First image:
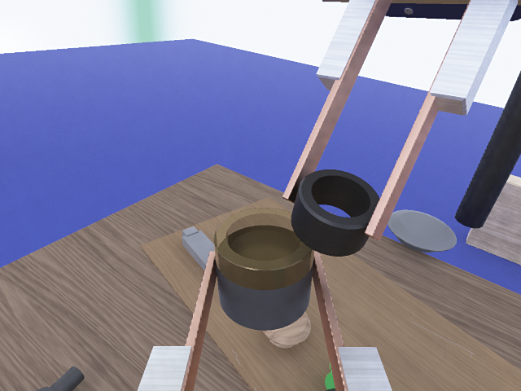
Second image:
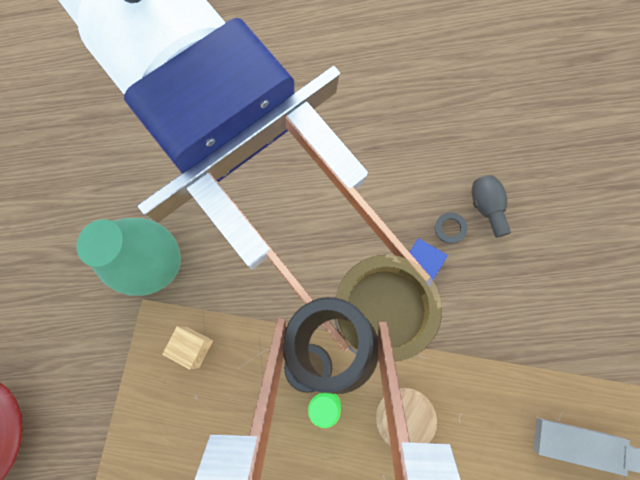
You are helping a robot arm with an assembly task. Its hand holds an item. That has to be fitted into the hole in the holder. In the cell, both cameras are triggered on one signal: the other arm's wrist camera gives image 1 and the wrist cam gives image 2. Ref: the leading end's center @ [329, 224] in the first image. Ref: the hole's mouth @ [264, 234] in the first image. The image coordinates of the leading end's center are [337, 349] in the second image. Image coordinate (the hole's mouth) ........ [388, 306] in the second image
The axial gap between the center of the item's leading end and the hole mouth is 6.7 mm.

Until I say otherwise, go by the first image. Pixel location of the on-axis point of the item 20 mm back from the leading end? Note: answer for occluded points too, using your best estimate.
[340, 195]
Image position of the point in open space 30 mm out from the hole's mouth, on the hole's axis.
[264, 183]
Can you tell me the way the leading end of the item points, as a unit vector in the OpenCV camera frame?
[-0.12, 0.71, 0.69]
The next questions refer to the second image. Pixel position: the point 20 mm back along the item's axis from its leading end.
[325, 342]
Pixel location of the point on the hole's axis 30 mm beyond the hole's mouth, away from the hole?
[398, 296]
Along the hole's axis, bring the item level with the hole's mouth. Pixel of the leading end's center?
[336, 349]
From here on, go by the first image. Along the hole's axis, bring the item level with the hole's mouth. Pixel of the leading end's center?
[327, 235]
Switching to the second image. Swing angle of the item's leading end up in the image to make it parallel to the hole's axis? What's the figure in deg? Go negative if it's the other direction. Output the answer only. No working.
5
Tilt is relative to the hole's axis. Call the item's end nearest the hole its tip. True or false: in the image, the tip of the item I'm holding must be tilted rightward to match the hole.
False
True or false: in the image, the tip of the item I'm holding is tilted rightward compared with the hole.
True
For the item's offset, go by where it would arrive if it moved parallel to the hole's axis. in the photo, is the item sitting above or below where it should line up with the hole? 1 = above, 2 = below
2
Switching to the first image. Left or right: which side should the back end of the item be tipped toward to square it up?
Left
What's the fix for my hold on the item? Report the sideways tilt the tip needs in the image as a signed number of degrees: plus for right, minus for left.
9°
